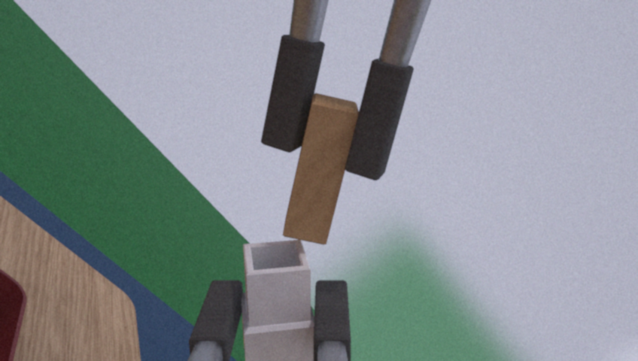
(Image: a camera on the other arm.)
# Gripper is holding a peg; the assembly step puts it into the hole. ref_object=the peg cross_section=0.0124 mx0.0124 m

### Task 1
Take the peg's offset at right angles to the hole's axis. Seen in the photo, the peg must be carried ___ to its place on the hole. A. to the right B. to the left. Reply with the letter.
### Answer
B
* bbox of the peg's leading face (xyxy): [284, 220, 323, 244]

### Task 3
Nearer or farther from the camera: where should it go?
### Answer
nearer

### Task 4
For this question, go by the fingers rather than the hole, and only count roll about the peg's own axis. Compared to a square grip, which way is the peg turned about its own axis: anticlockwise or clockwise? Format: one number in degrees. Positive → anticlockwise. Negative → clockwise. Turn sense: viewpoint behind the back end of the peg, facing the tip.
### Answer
+18

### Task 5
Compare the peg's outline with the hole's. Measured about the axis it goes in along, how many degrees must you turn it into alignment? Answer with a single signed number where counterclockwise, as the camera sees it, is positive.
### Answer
+11 degrees

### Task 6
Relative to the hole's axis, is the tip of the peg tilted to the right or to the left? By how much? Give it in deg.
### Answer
left, 13°

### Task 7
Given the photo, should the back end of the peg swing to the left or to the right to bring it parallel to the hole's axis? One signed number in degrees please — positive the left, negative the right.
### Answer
+13
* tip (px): [304, 232]
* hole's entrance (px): [275, 255]
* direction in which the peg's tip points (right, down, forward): [-0.22, 0.92, 0.33]
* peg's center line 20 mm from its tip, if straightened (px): [304, 167]
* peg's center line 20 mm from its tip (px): [320, 168]
